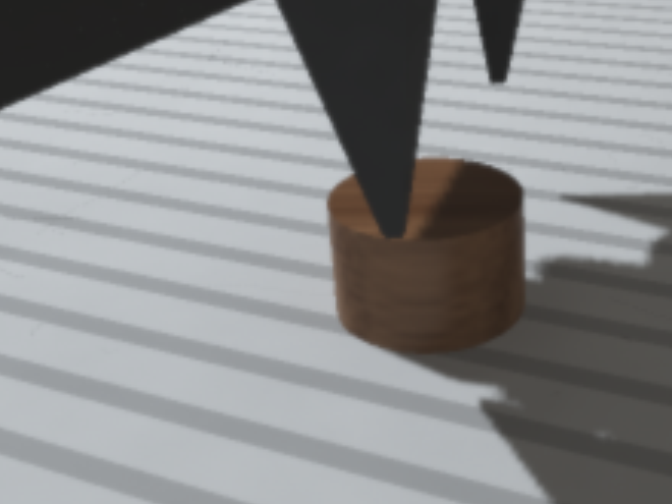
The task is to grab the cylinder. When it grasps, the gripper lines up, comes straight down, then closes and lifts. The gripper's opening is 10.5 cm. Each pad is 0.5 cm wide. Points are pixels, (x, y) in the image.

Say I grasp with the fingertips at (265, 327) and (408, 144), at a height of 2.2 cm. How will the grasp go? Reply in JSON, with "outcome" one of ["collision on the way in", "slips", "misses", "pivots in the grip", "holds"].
{"outcome": "slips"}
